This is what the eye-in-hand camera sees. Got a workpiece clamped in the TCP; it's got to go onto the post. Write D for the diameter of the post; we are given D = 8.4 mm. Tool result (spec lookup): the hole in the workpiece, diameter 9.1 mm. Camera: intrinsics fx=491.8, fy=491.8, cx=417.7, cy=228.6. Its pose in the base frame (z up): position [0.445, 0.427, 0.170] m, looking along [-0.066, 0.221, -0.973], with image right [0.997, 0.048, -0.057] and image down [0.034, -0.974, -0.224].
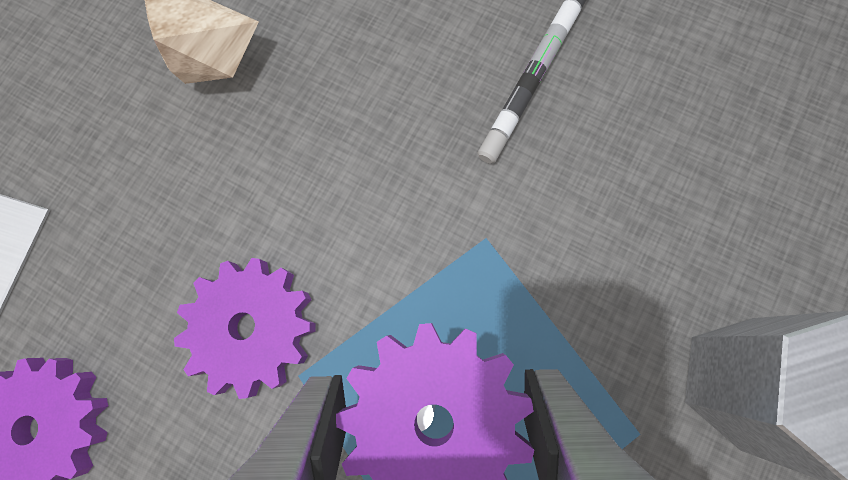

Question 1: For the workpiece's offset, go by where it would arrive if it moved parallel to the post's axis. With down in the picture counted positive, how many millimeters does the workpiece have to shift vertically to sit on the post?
-0.8 mm
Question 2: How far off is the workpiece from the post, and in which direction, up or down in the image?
0.8 mm down
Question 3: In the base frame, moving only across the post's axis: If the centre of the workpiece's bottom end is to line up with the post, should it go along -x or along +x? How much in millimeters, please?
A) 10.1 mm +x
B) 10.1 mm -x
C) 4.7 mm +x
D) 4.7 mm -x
D
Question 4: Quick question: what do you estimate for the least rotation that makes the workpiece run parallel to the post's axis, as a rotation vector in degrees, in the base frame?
[-2, 1, 0]
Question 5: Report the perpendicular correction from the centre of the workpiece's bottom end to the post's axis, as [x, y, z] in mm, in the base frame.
[-4.7, 0.5, 0.0]
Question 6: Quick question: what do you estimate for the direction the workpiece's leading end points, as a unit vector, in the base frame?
[0.02, 0.04, -1.00]
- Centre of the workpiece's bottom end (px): (435, 418)
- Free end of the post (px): (416, 414)
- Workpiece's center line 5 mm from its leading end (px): (434, 423)
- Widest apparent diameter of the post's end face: 35 px
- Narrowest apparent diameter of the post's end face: 33 px
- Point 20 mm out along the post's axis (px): (410, 427)
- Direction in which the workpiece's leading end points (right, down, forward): [0.08, 0.18, 0.98]
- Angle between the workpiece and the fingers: 32°
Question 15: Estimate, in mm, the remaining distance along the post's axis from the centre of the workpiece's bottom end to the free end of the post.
Hard to tell when looking along the axis: about 0 to 9 mm. A side view would settle it.
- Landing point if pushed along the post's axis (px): (435, 417)
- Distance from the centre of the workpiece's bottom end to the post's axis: 4.8 mm
